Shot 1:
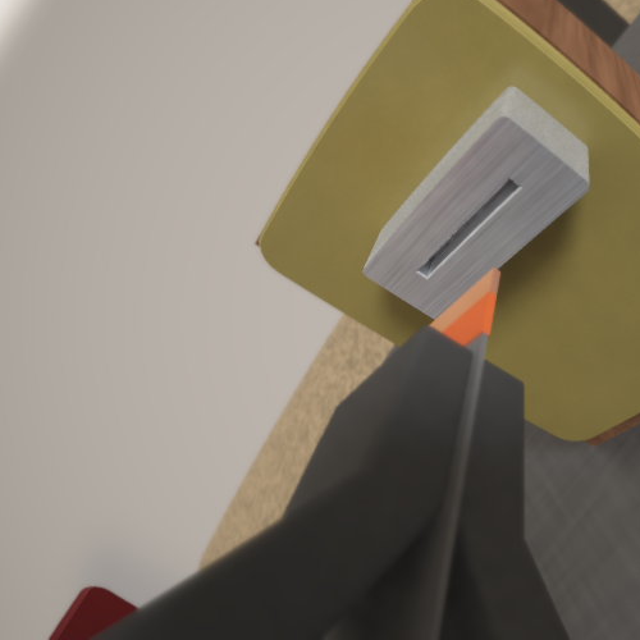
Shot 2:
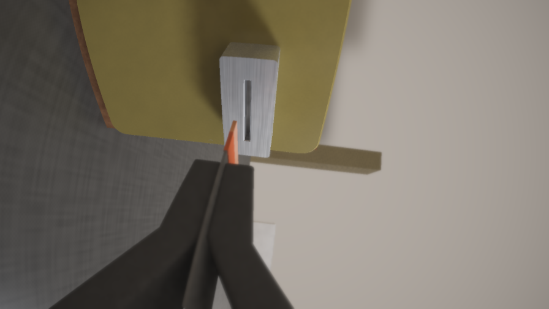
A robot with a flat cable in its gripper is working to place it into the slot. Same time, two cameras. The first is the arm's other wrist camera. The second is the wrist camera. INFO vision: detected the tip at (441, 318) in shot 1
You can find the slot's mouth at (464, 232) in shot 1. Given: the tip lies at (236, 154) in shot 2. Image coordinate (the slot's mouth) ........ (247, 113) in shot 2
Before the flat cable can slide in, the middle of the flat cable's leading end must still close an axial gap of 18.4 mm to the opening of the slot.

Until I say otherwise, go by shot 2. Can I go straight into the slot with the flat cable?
Yes. It's lined up and straight, so slide it straight in.
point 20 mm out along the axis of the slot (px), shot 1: (439, 327)
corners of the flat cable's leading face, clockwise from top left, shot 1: (393, 357), (494, 267), (500, 271), (399, 360)
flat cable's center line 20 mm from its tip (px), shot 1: (407, 455)
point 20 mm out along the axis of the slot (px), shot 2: (235, 158)
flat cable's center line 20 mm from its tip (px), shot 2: (219, 220)
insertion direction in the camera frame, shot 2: [0.09, -0.70, 0.71]
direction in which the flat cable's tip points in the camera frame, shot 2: [0.09, -0.70, 0.71]
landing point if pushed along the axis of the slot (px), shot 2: (247, 113)
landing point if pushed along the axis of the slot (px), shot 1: (464, 232)
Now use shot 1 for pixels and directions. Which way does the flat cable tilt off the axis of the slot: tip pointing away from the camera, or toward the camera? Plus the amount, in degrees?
0°
